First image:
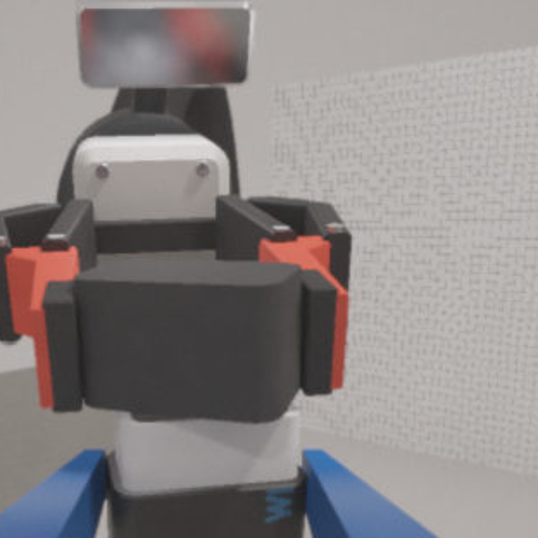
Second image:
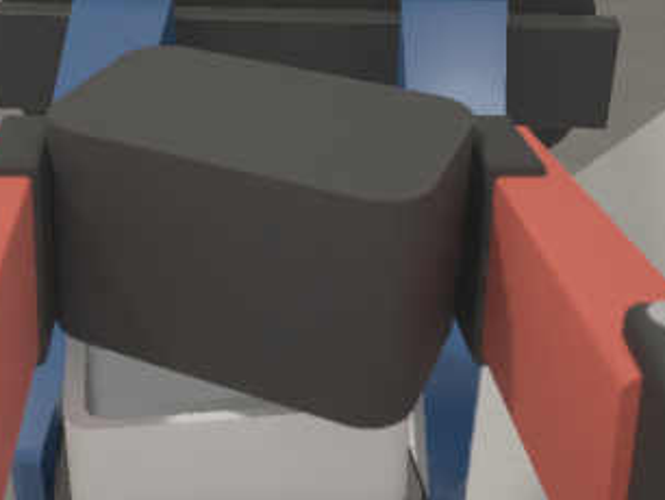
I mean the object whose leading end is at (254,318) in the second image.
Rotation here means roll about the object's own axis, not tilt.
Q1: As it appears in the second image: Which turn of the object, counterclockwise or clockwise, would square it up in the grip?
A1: Counterclockwise

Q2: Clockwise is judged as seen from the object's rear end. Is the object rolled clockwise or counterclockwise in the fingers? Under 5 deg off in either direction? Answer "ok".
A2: Clockwise

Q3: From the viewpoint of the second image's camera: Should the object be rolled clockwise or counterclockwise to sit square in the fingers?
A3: Counterclockwise

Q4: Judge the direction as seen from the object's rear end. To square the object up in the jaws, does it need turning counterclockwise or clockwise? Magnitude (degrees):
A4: 26.2 deg counterclockwise
